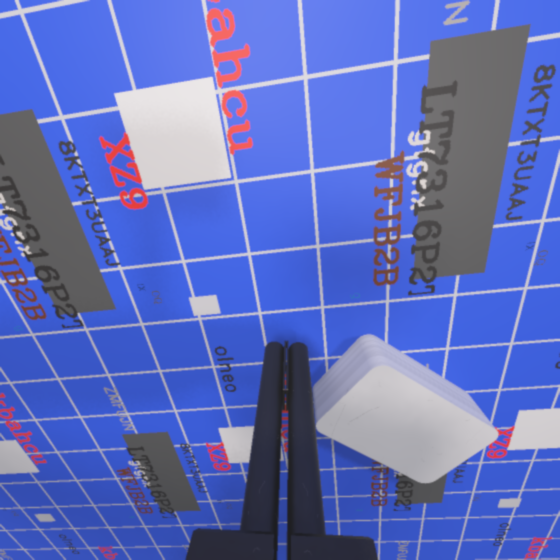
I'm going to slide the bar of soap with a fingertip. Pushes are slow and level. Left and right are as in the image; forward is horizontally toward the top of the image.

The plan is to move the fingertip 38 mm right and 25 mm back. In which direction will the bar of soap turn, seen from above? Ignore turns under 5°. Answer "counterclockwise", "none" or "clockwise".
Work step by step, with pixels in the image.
The push goes from (286, 349) to (349, 385).
In the image, it goes mostly right.
The center of mass is at (397, 411).
The push's line passes through the center of mass.
Pushing right, through the center of mass, slides it with almost no turn.
Answer: none

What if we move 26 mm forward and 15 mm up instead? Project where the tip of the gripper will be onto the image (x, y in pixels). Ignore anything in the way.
(286, 324)
